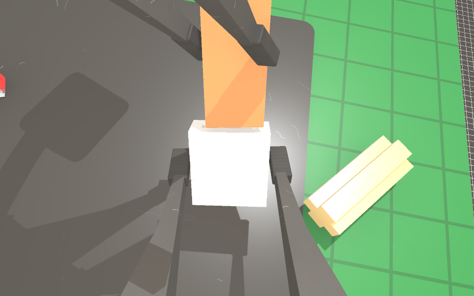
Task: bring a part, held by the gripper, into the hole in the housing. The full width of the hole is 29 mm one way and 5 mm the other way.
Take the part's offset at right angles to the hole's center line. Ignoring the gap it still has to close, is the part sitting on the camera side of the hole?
Yes

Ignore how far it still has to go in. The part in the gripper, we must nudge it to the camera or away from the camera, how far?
Away from the camera, 8.2 mm.

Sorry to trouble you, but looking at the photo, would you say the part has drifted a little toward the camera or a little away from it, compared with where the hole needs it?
toward

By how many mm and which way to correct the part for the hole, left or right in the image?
2.2 mm left

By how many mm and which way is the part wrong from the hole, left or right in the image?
2.2 mm right

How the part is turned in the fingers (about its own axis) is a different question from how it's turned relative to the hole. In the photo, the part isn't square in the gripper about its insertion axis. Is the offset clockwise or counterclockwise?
Counterclockwise

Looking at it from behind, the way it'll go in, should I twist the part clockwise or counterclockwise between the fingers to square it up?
clockwise

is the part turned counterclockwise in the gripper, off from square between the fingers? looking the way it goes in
yes

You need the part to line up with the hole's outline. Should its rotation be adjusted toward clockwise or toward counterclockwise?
It should be adjusted toward clockwise.

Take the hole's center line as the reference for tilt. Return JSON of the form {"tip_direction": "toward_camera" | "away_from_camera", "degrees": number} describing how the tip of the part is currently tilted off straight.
{"tip_direction": "away_from_camera", "degrees": 7}

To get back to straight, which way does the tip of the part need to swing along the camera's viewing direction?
Toward the camera
